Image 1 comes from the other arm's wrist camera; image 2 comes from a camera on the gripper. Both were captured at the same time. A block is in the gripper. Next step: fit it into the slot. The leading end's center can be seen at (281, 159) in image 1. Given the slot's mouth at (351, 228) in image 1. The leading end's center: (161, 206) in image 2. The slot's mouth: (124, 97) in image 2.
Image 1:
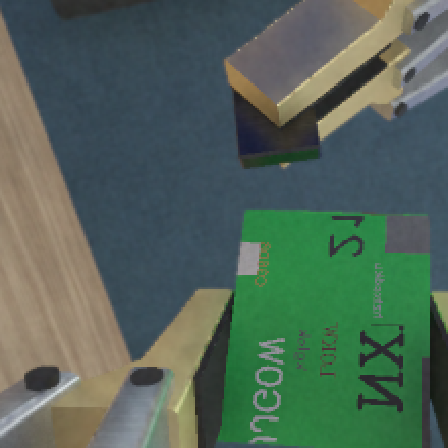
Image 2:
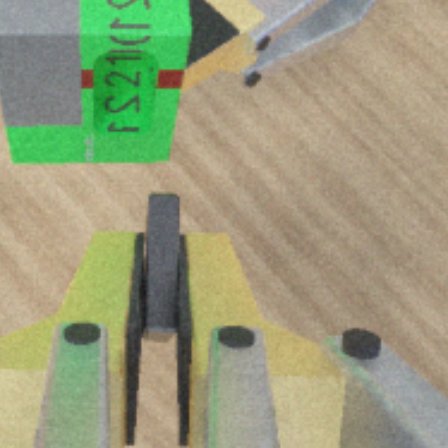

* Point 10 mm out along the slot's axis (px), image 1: (353, 188)
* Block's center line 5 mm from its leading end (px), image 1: (278, 140)
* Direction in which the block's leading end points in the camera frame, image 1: [0.14, 0.89, -0.43]
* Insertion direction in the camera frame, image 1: [-0.06, 0.93, -0.36]
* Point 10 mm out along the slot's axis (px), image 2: (126, 144)
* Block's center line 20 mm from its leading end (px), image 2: (159, 315)
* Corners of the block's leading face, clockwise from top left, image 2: (151, 192), (176, 193), (170, 219), (147, 218)
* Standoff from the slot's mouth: 13.4 mm
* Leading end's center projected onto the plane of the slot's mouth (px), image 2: (156, 147)
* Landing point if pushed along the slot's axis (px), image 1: (275, 214)
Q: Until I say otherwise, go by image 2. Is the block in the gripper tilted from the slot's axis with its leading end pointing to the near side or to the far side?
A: Near side
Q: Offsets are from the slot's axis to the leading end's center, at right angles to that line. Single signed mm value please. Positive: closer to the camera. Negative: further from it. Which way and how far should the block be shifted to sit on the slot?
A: 16.6
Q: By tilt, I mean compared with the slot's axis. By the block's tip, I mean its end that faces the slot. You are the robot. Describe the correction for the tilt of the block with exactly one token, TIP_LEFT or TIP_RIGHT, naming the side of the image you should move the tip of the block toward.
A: TIP_LEFT
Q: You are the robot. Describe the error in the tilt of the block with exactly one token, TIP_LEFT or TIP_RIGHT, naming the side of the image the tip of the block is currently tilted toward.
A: TIP_RIGHT
